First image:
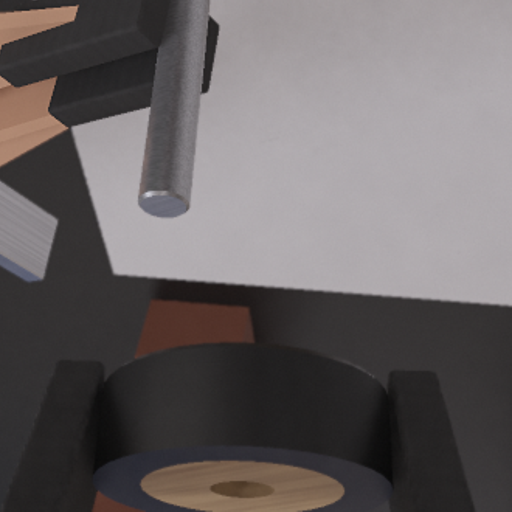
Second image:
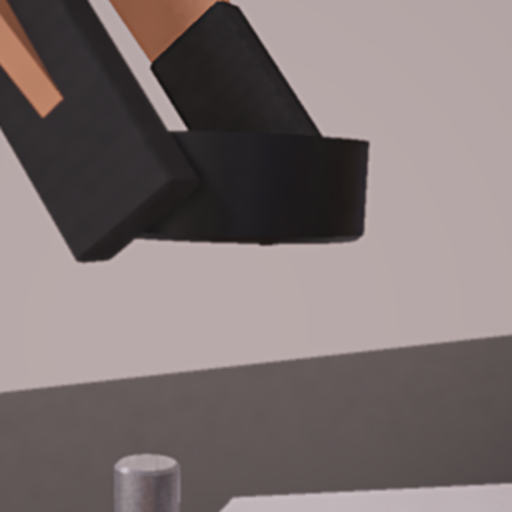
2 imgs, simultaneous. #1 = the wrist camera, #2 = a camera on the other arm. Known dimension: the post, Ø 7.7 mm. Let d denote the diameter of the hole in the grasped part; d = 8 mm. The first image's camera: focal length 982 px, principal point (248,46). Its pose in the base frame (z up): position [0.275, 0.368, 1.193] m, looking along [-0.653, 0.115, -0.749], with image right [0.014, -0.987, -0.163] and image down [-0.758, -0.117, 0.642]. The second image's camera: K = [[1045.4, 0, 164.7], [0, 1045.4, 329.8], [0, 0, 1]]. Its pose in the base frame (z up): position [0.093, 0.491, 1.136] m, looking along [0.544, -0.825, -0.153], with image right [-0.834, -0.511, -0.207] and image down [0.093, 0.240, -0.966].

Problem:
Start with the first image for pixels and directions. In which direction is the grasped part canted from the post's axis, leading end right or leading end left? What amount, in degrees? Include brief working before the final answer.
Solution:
Leading end at (245,392)
10 mm back along its center line: (242,473)
If it were straight, that would be at (241,473)
The difference has a component of 1.6 px right
At about 8.04 px/mm, that's 1.6 / 8.04 = 0.2 mm
Its rear end leans asin(0.2 / 10) = 1° that way, so its leading end points left
Answer: 1° left
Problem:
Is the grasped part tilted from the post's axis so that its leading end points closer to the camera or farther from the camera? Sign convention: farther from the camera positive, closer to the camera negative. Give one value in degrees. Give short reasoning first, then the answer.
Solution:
Leading end at (245,392)
10 mm back along its center line: (242,473)
If it were straight, that would be at (241,473)
The difference has a component of 0.3 px farther from the camera
At about 2.31 px/mm, that's 0.3 / 2.31 = 0.1 mm
Its rear end leans asin(0.1 / 10) = 1° that way, so its leading end points closer to the camera
Answer: -1
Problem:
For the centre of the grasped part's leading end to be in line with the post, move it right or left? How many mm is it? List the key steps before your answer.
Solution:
Leading end at (245,392), post at (163,206)
Gap along the axis ≈ 26.3 mm
Pushed straight on, it lands at (254,214)
Its miss has a component of 91.4 px right
Scale that way ≈ 6.8 px/mm
Offset = 91.4 / 6.8 = 13.4 mm
Answer: 13.4 mm left
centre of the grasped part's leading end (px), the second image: (214,234)
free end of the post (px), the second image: (147,462)
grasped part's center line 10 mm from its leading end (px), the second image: (217,153)
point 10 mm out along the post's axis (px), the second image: (148,379)
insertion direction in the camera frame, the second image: [-0.01, 0.99, 0.16]
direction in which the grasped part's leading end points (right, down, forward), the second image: [-0.03, 0.99, 0.15]
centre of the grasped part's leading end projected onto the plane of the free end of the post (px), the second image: (210,439)
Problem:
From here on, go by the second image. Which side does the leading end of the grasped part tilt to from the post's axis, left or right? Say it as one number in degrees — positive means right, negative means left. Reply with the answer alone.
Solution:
-1
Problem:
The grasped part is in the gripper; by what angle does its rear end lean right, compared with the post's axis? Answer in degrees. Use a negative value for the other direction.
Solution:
1
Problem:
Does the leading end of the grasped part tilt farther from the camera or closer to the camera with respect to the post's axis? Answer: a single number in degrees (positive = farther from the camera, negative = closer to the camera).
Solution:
-1
